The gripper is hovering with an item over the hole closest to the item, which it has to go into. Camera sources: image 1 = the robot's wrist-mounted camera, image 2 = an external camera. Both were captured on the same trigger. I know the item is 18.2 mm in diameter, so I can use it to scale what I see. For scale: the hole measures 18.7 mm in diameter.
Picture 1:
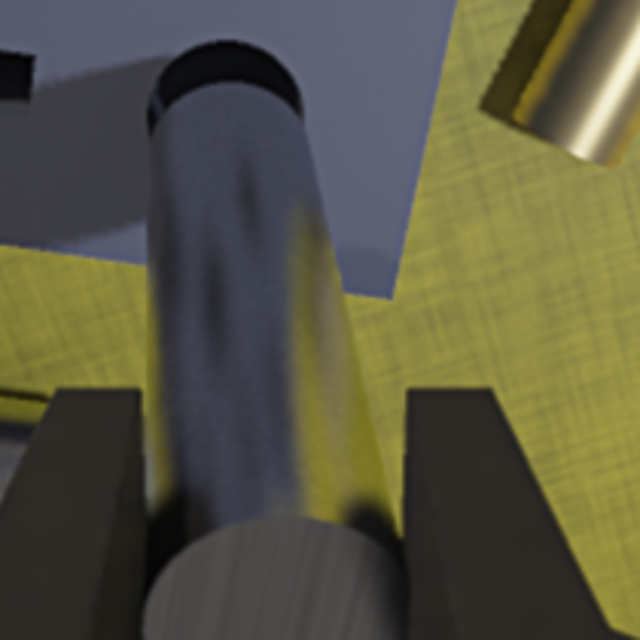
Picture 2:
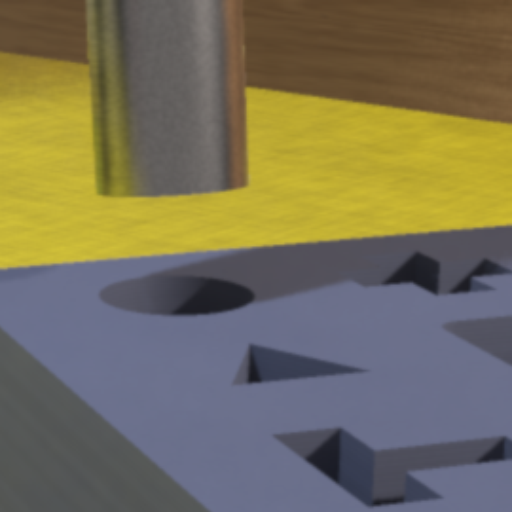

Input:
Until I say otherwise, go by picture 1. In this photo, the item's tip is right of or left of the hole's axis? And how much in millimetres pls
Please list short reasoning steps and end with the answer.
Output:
Tip at [229, 161], hole at [226, 119]
Gap along the axis ≈ 12.6 mm
Pushed straight in, it lands at [224, 134]
Its miss has a component of 2.0 px left
Scale that way ≈ 8.46 px/mm
Offset = 2.0 / 8.46 = 0.2 mm
Final answer: left, 0.2 mm
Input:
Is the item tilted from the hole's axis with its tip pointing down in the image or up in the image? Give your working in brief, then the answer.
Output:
Tip at [229, 161]
50 mm back along its center line: [254, 391]
If it were straight, that would be at [260, 318]
The difference has a component of 75.1 px down in the image
At about 11.18 px/mm, that's 75.1 / 11.18 = 6.7 mm
Its rear end leans asin(6.7 / 50) = 8° that way, so its tip points up in the image
Final answer: up
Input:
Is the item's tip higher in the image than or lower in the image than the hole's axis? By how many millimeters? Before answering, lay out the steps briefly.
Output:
Tip at [229, 161], hole at [226, 119]
Gap along the axis ≈ 12.6 mm
Pushed straight in, it lands at [224, 134]
Its miss has a component of 15.5 px down in the image
Scale that way ≈ 8.33 px/mm
Offset = 15.5 / 8.33 = 1.9 mm
Final answer: lower, 1.9 mm
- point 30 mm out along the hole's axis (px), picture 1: [240, 187]
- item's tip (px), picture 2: [172, 188]
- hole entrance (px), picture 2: [176, 295]
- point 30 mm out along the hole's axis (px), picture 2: [181, 44]
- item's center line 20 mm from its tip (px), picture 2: [164, 18]
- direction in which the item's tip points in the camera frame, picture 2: [0.07, 0.98, 0.21]
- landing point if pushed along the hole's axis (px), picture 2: [170, 291]
